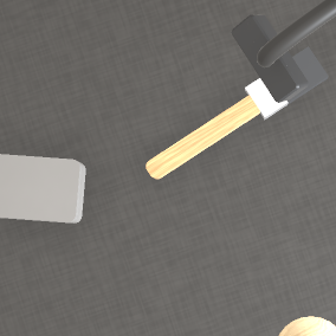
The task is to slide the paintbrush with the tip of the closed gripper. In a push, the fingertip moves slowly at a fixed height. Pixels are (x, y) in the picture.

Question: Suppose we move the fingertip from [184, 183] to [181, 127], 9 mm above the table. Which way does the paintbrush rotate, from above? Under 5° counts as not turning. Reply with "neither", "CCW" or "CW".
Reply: CW

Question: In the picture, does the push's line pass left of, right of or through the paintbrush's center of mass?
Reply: Left of it

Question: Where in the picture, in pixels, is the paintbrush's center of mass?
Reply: [246, 109]

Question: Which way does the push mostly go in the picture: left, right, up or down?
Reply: up
